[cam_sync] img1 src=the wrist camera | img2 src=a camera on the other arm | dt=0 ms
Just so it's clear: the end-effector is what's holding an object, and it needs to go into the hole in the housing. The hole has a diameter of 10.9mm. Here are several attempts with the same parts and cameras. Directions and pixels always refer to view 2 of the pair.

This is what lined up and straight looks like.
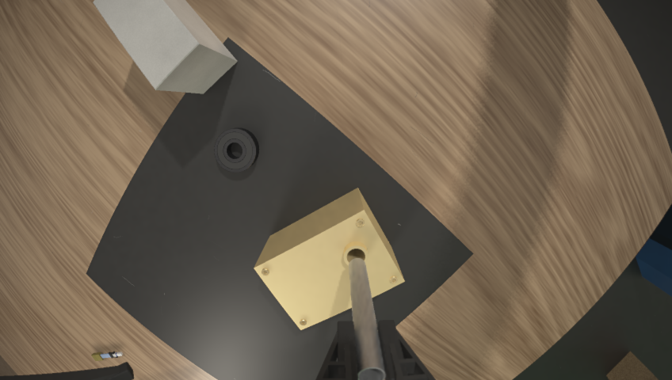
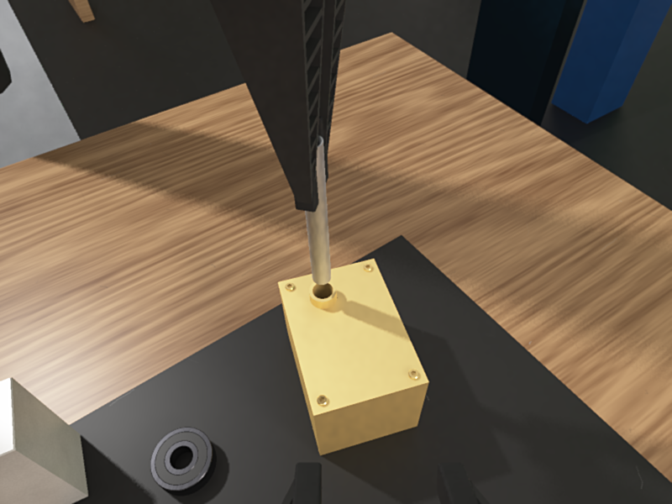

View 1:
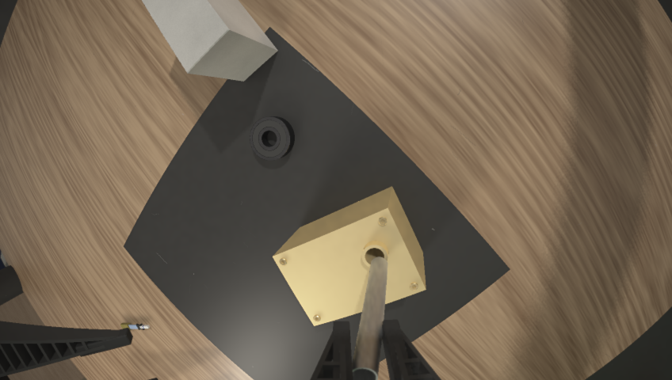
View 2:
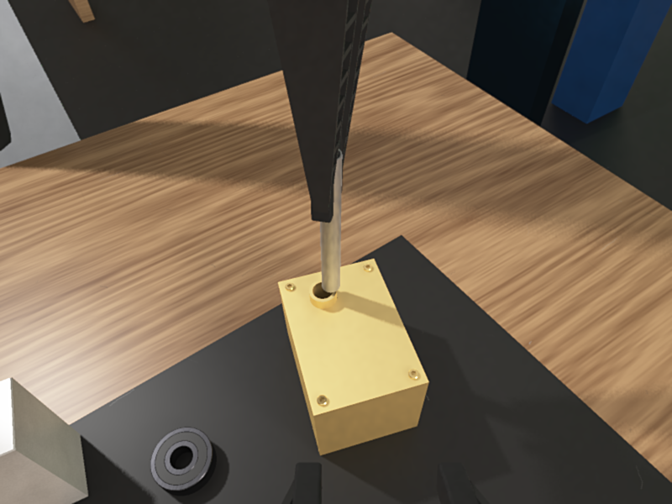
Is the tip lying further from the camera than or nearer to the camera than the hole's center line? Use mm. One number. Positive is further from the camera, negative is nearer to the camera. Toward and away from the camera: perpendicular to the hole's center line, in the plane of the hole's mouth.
2
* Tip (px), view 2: (330, 285)
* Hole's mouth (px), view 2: (322, 290)
